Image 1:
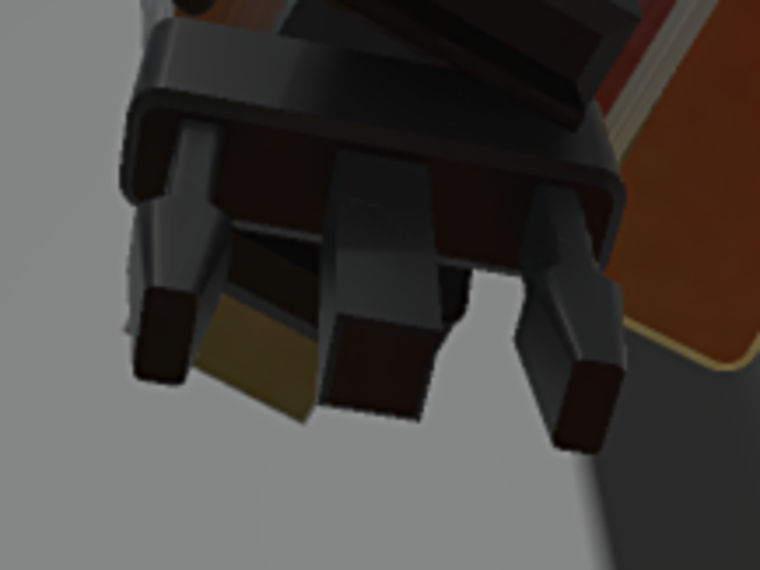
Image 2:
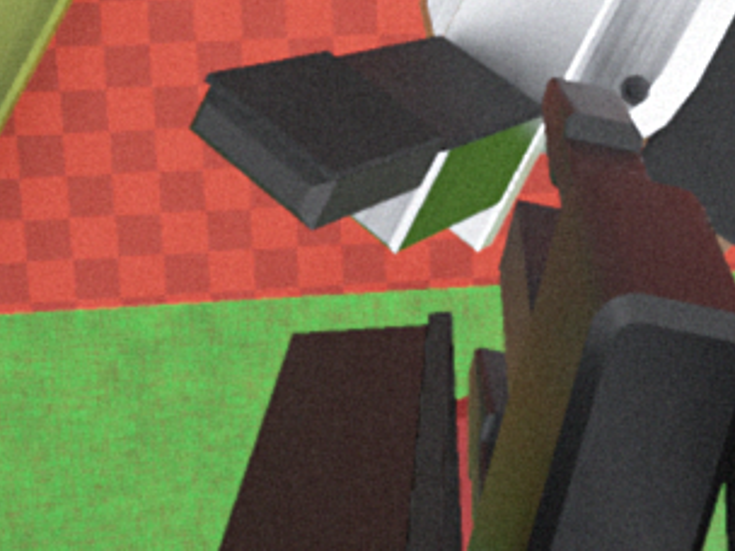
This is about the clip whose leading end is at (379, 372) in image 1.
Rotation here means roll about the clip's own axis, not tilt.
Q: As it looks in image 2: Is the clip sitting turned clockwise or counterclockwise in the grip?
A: Clockwise
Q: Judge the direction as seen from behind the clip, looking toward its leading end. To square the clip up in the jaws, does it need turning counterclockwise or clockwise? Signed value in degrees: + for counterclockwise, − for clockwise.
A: 17
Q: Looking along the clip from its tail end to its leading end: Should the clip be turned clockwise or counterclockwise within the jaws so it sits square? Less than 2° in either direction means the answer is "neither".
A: Counterclockwise
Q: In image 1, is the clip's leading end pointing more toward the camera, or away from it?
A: Toward
